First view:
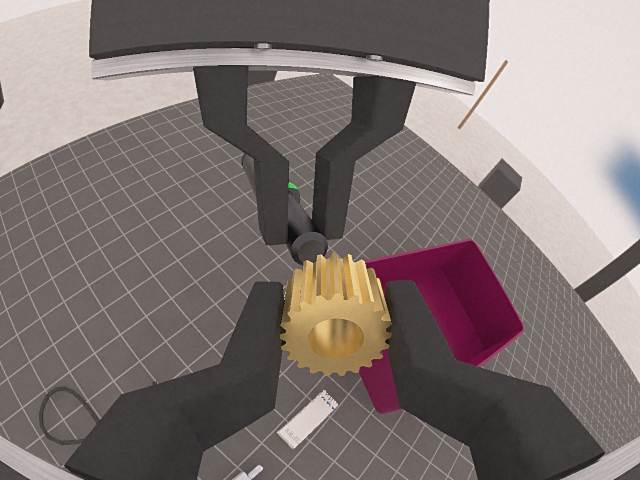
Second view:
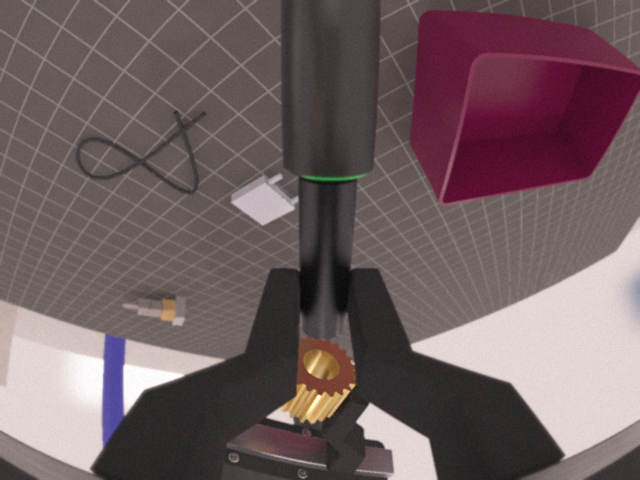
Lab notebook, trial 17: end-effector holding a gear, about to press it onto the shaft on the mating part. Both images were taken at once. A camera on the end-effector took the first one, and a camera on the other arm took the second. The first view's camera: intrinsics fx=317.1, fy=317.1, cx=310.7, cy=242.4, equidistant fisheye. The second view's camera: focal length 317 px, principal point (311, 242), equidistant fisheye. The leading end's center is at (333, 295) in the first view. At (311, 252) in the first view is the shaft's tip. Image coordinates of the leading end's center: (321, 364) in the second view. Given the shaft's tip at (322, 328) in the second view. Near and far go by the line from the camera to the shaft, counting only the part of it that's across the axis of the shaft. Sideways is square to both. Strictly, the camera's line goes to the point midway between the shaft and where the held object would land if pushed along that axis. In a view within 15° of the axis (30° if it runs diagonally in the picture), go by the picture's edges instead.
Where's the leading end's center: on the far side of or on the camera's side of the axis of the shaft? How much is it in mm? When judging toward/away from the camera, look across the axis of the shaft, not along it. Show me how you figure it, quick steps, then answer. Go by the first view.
The first view: leading end at (333, 295), shaft at (311, 252)
The second view: leading end at (321, 364), shaft at (322, 328)
Let g be the gap along the axis, d the offset away from the first view's camera, and s the offset to the right in the first view
s ≈ -1.0 mm
In the first view it looks 13.9 mm out along the axis: 0.58 g + 0.82 d + 0.01 s = 13.9
In the second view it looks 12.8 mm out along the axis: 0.7 g - 0.64 d + 0.32 s = 12.8
Solving: g = 20.8 mm, d = 2.3 mm
=> 2.3 mm to the far side
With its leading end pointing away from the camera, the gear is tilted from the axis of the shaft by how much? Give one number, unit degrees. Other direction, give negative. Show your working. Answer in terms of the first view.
Leading end at (333, 295)
10 mm back along its center line: (334, 317)
If it were straight, that would be at (346, 317)
The difference has a component of 4.8 px towards the camera
At about 2.51 px/mm, that's 4.8 / 2.51 = 1.9 mm
Its rear end leans asin(1.9 / 10) = 11° that way, so its leading end points away from the camera
=> 11
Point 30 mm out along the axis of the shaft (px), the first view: (345, 308)
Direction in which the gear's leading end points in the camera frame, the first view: [0.03, -0.44, 0.90]
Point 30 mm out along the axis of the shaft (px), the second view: (320, 384)
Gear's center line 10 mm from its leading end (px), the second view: (312, 380)
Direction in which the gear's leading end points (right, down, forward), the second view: [0.33, -0.83, -0.44]
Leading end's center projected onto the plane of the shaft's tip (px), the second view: (323, 322)
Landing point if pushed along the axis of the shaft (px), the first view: (311, 258)
